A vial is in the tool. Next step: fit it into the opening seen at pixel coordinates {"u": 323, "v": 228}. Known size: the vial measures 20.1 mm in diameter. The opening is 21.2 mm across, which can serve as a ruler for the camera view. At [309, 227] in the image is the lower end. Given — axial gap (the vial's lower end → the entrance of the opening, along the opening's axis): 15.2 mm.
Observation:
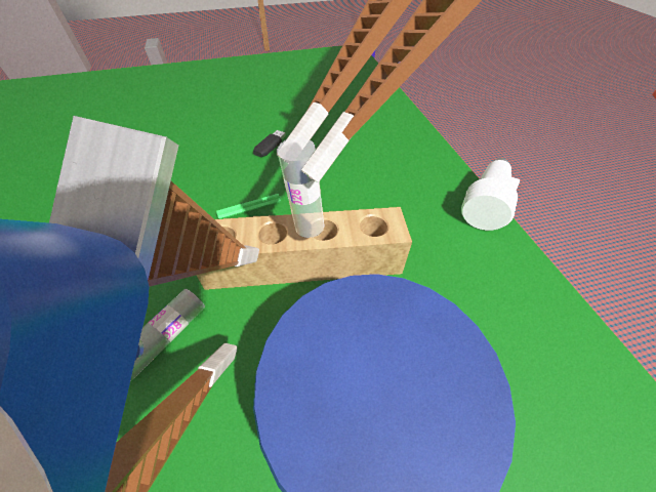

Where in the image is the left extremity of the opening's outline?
[309, 229]

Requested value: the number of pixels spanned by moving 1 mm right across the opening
1.3

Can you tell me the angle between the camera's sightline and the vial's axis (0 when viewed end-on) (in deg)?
41 degrees

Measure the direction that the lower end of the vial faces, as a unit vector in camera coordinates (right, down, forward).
[0.07, 0.60, 0.80]

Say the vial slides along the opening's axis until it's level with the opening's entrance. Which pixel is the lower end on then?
[310, 241]

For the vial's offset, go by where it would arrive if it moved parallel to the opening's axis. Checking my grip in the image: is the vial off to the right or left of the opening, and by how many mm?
Left, 9.8 mm

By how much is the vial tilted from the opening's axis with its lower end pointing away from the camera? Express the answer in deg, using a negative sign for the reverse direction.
2

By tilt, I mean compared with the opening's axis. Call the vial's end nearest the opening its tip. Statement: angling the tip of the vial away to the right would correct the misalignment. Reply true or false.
false

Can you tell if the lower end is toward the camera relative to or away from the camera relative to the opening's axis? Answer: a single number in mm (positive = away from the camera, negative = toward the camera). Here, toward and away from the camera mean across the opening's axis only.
-11.8

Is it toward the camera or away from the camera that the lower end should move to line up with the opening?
Away
